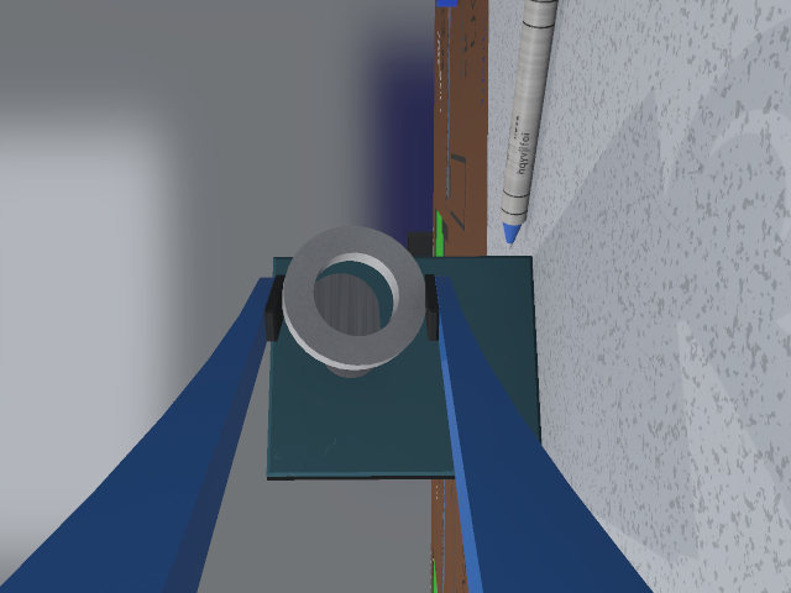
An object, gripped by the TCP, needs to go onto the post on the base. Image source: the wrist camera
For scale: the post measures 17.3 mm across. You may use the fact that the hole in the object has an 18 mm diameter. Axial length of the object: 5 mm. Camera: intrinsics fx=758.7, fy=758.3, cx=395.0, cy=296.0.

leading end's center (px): [352, 300]
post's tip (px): [340, 311]
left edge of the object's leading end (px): [281, 296]
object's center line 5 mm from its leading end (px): [356, 294]
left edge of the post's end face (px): [300, 311]
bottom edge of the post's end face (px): [339, 350]
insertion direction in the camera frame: [-0.01, 0.23, 0.97]
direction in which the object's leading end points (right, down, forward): [-0.22, 0.28, 0.93]
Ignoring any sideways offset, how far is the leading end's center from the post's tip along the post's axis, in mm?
Unclear from nearly end-on: about 0 to 17 mm. A side view would help.
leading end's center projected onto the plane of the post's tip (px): [353, 306]
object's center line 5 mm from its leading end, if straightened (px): [351, 295]
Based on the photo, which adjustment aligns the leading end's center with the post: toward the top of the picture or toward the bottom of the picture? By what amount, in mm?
down, 1.1 mm
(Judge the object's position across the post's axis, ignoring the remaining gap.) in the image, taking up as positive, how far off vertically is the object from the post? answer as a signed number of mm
+1.1 mm
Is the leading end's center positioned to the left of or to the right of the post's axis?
right
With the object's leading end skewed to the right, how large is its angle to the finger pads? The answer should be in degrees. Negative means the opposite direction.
-13
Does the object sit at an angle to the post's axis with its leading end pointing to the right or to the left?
left
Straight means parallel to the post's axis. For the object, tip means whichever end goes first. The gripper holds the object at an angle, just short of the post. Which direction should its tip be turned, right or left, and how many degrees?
Right, 13 degrees
